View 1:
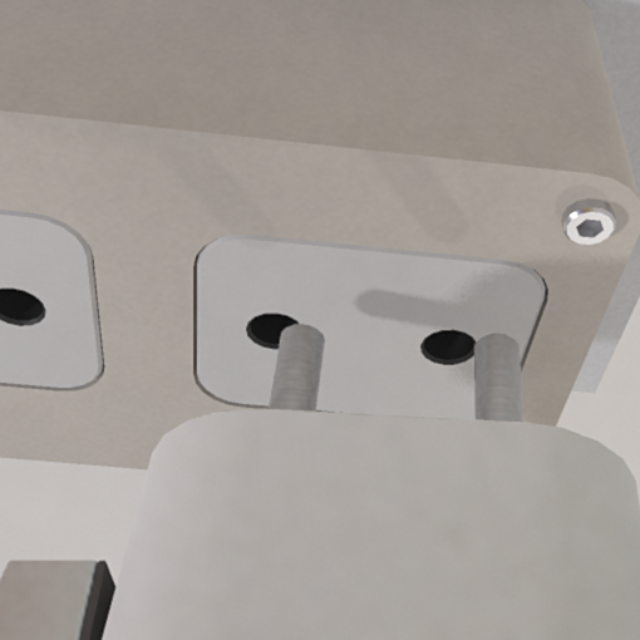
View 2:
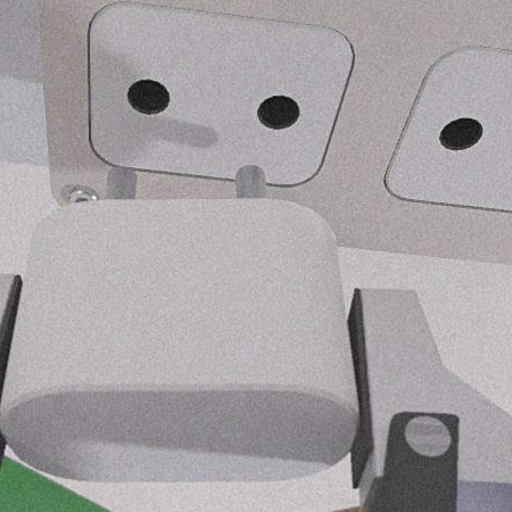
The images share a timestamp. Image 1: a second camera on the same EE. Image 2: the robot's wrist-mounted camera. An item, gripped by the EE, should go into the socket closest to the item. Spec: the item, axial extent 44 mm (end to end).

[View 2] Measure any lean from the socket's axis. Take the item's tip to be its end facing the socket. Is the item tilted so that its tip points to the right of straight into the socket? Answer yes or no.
no
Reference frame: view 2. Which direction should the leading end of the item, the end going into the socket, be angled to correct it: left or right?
right
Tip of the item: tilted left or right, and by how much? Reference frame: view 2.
Left by 2°
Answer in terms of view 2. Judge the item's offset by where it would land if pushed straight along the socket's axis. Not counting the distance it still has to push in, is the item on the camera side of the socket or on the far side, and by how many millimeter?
On the far side, 8.2 mm.
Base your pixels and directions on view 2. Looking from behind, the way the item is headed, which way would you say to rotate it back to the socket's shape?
Clockwise.
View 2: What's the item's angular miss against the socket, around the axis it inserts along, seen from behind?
7 degrees counterclockwise
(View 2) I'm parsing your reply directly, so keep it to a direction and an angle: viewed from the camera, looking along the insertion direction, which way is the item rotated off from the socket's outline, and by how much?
counterclockwise 7°
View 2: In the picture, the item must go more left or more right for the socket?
More right
